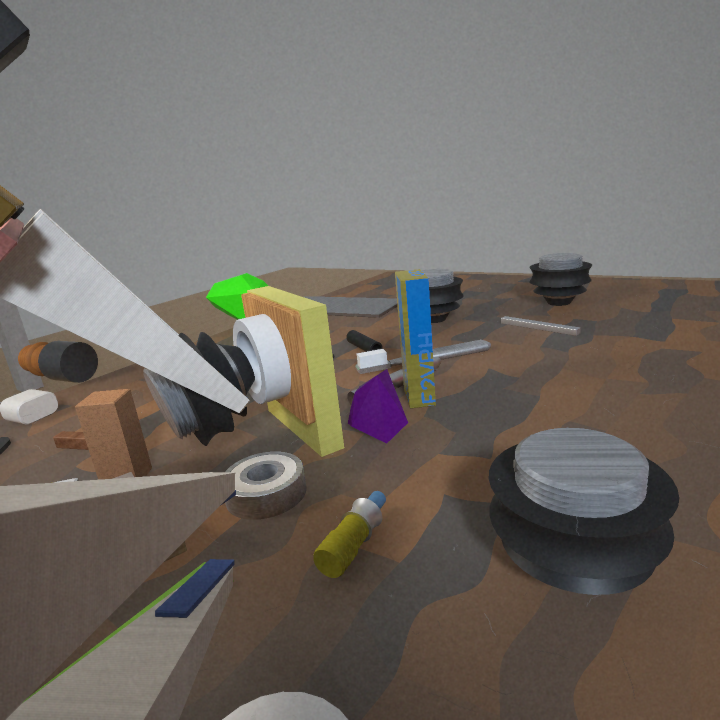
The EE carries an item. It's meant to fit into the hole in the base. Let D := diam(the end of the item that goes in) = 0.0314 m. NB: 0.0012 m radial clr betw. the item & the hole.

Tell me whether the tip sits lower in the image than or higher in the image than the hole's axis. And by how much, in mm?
0.3 mm lower
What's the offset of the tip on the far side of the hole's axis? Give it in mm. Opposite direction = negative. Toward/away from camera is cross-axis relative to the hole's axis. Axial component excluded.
-3.3
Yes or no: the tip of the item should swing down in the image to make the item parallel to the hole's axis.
Yes
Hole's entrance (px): [248, 362]
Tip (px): [244, 364]
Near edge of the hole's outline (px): [256, 360]
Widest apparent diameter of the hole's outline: 61 px
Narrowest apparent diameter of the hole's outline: 17 px
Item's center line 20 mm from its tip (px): [210, 380]
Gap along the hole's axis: 3.2 mm
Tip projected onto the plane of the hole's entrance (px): [250, 362]
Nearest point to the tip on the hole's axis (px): [242, 364]
